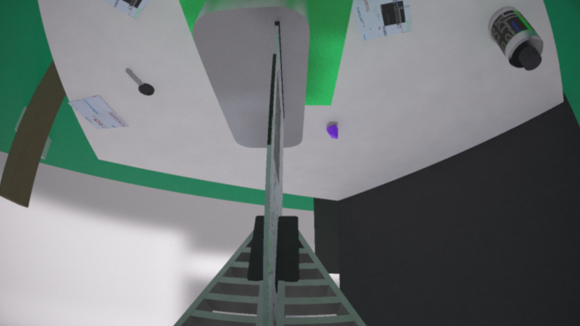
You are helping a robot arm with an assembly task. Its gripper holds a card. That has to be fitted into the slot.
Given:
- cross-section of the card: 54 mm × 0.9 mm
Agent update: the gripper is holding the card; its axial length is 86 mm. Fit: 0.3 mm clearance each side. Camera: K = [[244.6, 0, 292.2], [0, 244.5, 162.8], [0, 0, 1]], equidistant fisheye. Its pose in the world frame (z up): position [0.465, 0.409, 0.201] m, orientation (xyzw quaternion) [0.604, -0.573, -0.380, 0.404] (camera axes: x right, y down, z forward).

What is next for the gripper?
It's lined up and straight, so slide it straight in.

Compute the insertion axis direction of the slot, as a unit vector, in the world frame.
[0.00, 0.00, -1.00]

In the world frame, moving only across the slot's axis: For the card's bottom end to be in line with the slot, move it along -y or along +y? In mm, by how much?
0.0 mm

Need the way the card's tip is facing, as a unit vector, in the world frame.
[0.00, 0.00, -1.00]
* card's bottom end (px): [280, 83]
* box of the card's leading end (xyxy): [275, 28, 283, 120]
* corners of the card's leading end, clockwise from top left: [275, 28], [278, 28], [283, 120], [281, 120]
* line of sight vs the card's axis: 49°
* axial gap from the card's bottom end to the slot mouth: 1.7 mm
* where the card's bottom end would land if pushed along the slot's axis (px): [280, 80]
